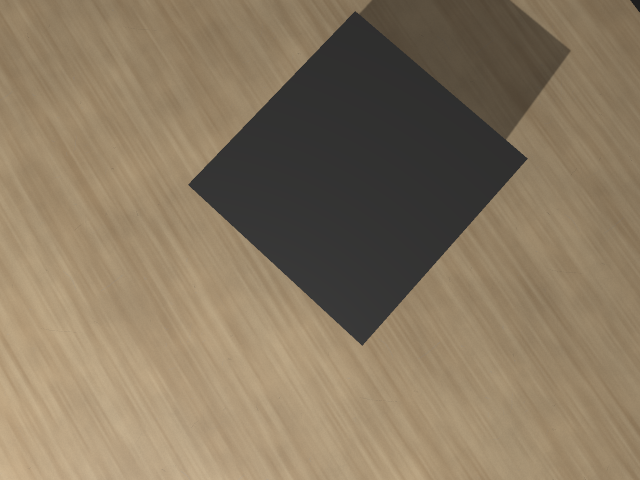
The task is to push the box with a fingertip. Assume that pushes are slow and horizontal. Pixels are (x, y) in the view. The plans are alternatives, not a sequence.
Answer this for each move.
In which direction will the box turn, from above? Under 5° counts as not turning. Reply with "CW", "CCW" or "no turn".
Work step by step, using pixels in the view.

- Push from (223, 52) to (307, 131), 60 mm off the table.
Center of mass: (351, 189)
Looking along the push, its line passes 2 mm left of the center of mass.
That leaves almost no lever to turn it.
Answer: no turn

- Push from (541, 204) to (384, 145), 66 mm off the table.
Center of mass: (351, 189)
Looking along the push, its line passes 23 mm right of the center of mass.
Pushing on the right turns it counterclockwise.
Answer: CCW

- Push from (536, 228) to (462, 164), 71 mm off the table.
Center of mass: (351, 189)
Looking along the push, its line passes 43 mm right of the center of mass.
Pushing on the right turns it counterclockwise.
Answer: CCW
